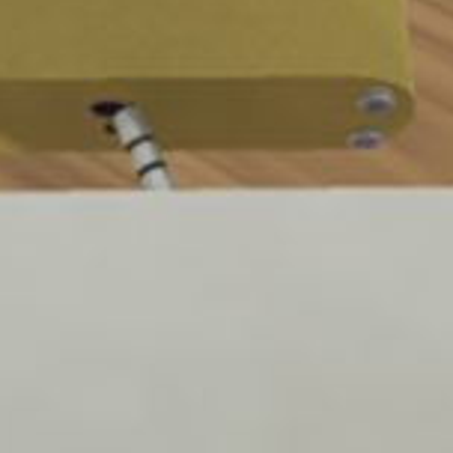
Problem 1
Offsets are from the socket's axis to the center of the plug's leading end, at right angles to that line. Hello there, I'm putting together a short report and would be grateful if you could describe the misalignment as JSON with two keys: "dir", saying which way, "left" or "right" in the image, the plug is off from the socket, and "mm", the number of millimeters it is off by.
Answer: {"dir": "right", "mm": 2.0}
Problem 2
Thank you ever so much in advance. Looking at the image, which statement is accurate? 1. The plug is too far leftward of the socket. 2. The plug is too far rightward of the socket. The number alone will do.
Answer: 2
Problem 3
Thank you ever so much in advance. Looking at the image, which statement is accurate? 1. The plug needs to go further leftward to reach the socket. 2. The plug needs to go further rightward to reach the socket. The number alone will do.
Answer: 1
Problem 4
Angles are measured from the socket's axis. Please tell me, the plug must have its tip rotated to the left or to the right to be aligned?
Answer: To the right.
